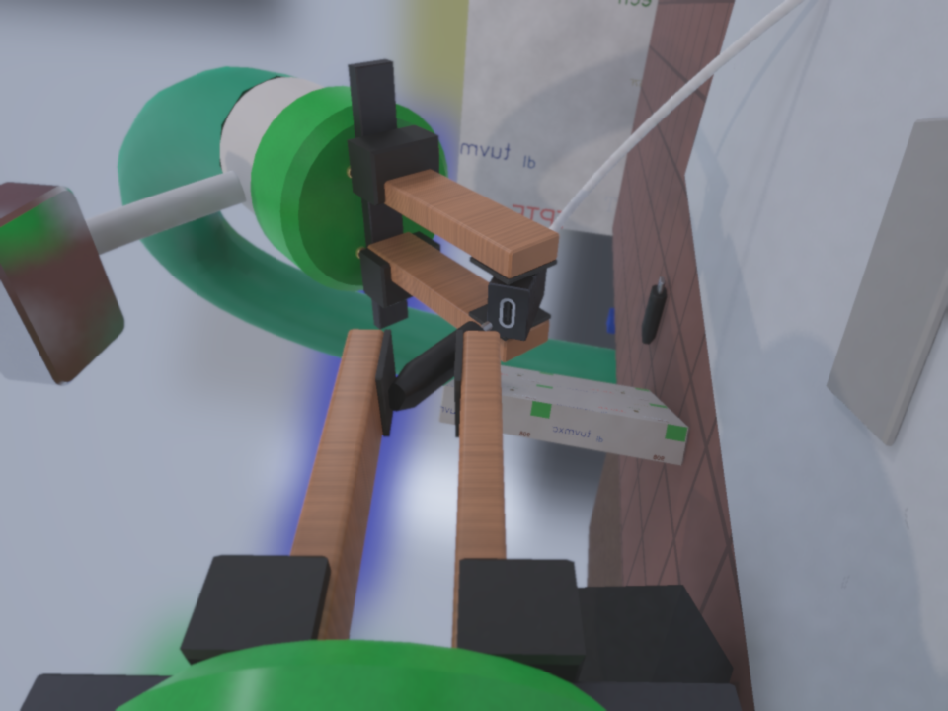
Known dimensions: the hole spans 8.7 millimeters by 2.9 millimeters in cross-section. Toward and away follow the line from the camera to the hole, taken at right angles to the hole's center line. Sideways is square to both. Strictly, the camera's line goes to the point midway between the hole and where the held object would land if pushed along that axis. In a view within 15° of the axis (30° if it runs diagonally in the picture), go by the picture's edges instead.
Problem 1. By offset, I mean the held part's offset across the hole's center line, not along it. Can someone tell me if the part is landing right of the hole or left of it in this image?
It's landing left of it.

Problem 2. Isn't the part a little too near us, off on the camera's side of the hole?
No

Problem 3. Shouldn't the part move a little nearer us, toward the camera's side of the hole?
Yes

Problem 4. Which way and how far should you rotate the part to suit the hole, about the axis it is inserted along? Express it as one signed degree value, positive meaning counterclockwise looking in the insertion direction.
+25.1°

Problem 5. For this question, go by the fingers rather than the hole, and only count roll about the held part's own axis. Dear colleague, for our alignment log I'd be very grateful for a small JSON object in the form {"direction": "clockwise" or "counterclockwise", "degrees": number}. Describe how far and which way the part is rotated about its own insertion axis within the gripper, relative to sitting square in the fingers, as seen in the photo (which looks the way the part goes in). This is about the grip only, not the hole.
{"direction": "clockwise", "degrees": 27.9}

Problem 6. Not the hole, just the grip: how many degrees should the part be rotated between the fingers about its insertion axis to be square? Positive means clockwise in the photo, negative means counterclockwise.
-27.9°

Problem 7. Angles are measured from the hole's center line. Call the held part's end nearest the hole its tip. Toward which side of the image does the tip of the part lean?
Right

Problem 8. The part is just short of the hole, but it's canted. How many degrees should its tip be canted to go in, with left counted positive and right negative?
+18.0°
